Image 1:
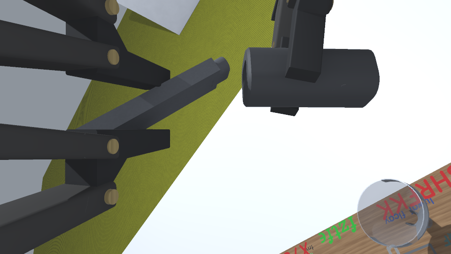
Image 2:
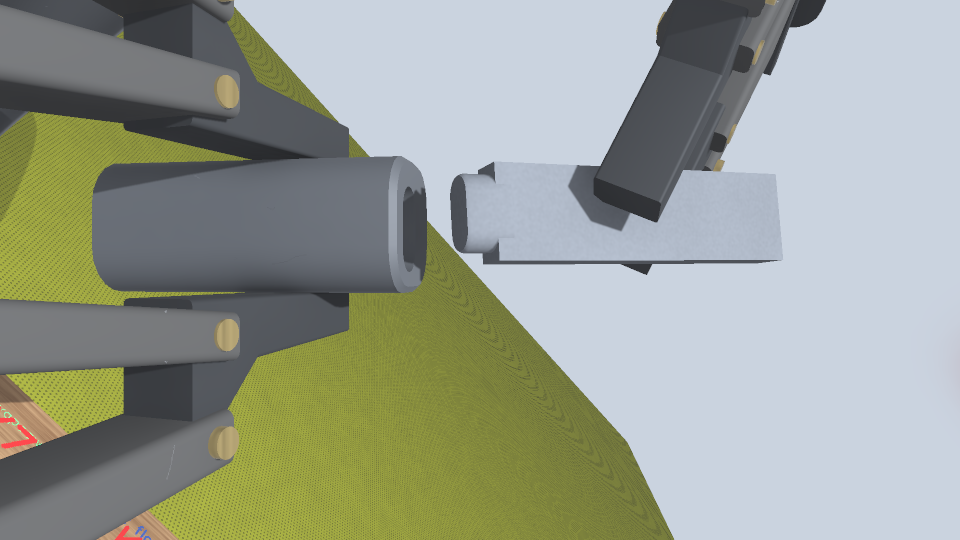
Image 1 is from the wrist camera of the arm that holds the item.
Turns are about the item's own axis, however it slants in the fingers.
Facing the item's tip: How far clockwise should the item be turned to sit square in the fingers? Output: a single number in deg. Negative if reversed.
-22
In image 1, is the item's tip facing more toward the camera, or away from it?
away
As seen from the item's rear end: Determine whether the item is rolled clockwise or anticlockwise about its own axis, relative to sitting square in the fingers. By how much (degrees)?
anticlockwise, 22°
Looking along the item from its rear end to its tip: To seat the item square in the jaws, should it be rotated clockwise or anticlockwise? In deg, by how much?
clockwise, 22°
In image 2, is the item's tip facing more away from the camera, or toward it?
toward
